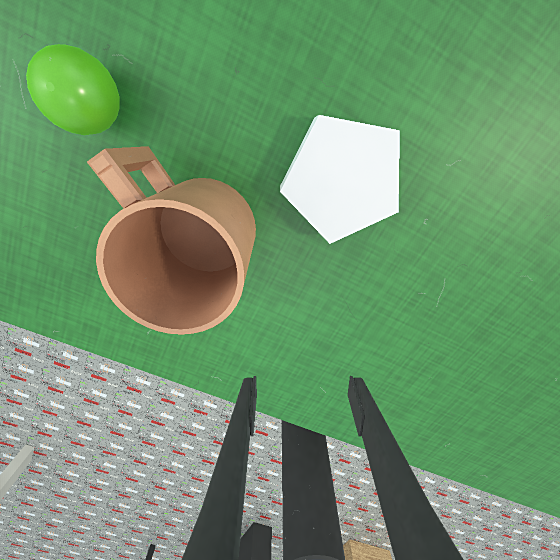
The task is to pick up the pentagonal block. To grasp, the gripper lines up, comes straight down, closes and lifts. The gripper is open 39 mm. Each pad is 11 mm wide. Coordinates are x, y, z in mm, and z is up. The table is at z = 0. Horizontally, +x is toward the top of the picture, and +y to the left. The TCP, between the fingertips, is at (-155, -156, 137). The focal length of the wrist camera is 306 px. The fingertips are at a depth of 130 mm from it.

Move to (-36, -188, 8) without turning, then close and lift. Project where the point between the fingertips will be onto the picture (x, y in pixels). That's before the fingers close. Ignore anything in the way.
(344, 98)

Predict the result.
The fingers miss it, and close on air.
